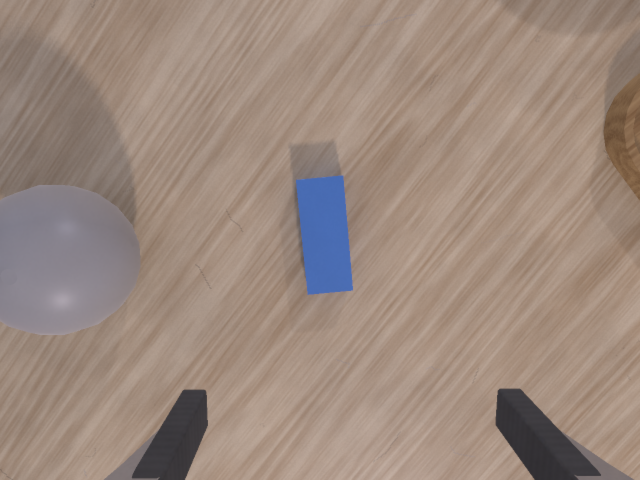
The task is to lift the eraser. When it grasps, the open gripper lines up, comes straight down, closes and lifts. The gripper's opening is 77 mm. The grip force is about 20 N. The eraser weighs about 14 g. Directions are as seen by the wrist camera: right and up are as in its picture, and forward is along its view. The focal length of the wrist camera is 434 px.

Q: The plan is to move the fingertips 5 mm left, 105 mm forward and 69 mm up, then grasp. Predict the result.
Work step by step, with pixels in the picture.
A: Open fingertips: [251, 192] and [403, 192]
Their height above the table: 8 mm
Way in: clear.
The fingers overlap it by 5 mm from their tips.
Width at the pads: 23 mm
Once gripped, the pads press on it head-on.
Weight: about 14 g
Center of mass: [324, 234], 22 mm horizontally from the middle of where it's gripped
The pads can hold that.
Answer: It's held firmly, and lifts cleanly.
